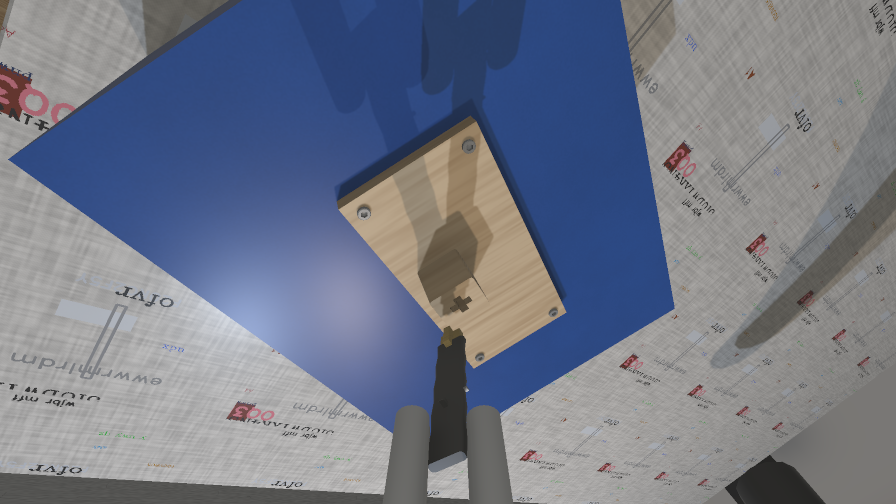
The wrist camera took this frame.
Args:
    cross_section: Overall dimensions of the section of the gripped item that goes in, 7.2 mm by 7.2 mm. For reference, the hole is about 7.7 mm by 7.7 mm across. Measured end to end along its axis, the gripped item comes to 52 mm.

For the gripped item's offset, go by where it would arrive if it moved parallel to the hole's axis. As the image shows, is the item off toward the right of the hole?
No

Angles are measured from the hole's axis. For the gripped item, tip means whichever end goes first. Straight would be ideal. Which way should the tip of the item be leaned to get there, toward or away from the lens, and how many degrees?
Toward the lens, 21°

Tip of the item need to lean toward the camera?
Yes

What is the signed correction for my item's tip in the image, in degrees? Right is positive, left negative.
-13°

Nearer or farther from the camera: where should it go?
nearer

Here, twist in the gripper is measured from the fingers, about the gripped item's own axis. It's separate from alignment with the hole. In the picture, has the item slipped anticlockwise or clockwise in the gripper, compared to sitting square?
anticlockwise

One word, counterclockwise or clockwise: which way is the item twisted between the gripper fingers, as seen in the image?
counterclockwise

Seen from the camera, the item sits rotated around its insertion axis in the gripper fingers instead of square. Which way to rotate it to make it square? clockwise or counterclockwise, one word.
clockwise
